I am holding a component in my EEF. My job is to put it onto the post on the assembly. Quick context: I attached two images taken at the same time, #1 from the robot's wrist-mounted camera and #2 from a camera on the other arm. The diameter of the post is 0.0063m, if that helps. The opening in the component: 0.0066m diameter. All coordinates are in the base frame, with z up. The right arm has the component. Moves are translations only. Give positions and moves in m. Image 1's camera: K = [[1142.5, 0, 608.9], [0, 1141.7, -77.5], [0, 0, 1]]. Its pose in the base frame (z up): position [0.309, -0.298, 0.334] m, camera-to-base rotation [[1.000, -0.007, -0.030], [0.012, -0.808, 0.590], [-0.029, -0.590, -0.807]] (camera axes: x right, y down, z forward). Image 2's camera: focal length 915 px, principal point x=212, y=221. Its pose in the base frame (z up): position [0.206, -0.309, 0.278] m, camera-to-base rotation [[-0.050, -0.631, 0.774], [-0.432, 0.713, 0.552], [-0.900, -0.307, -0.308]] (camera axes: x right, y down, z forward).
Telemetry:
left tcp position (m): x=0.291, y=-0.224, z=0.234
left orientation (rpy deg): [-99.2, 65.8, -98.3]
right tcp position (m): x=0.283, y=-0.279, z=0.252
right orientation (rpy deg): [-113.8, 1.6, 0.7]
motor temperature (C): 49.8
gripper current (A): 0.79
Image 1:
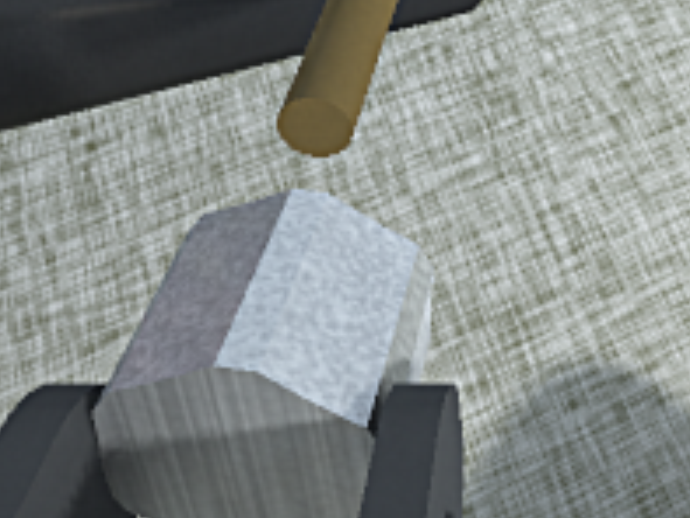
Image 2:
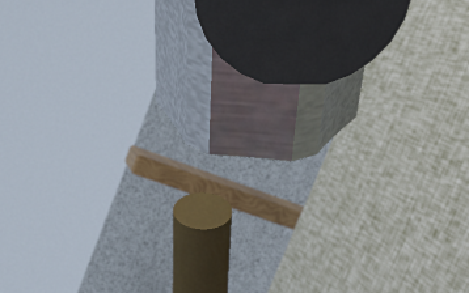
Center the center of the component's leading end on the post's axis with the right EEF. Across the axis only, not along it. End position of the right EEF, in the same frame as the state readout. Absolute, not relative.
x=0.281, y=-0.277, z=0.257
